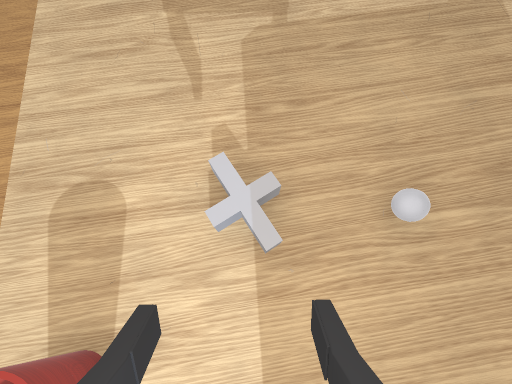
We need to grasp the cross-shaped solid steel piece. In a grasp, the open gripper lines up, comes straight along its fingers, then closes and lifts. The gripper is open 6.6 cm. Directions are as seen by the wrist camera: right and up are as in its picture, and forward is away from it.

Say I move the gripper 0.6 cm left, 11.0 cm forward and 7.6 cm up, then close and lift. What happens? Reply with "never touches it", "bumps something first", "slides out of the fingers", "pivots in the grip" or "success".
never touches it

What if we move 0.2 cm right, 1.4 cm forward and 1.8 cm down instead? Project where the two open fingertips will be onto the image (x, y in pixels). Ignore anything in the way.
(174, 340) and (309, 337)

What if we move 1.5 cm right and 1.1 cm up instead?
(192, 293) and (344, 289)

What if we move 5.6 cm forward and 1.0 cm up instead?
(192, 259) and (292, 257)

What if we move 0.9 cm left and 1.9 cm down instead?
(138, 363) and (290, 359)

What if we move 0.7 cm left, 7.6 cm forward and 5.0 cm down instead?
(190, 333) and (279, 330)

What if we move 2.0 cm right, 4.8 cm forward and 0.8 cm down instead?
(221, 292) and (326, 290)

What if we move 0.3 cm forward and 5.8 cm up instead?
(162, 185) and (309, 181)

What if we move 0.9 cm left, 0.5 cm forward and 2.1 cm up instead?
(143, 267) and (289, 263)
